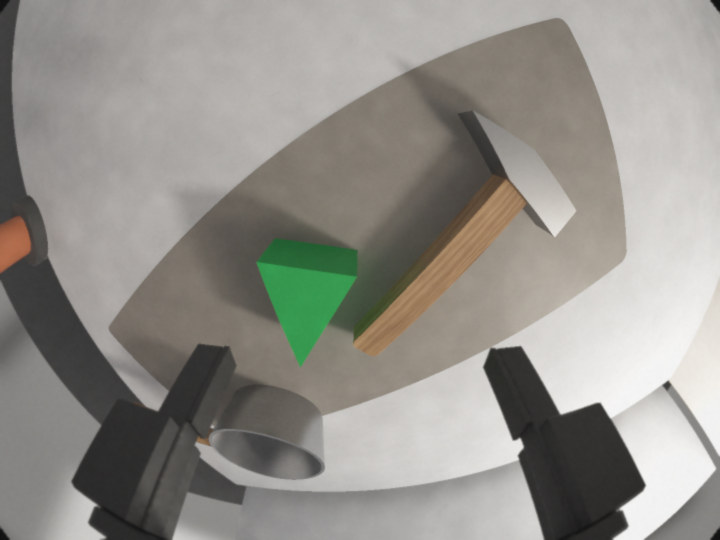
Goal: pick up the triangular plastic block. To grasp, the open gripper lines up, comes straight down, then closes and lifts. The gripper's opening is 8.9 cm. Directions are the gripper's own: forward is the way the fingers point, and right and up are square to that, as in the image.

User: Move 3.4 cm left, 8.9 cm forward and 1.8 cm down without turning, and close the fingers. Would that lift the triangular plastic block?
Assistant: Yes

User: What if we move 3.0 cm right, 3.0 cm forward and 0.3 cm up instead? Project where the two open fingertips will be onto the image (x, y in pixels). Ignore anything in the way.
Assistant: (325, 303) and (520, 301)

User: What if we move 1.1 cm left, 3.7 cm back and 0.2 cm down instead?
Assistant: (167, 438) and (488, 457)

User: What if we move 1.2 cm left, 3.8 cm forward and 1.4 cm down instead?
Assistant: (245, 319) and (427, 323)

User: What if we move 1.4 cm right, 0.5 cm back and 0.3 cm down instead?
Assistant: (268, 375) and (520, 369)
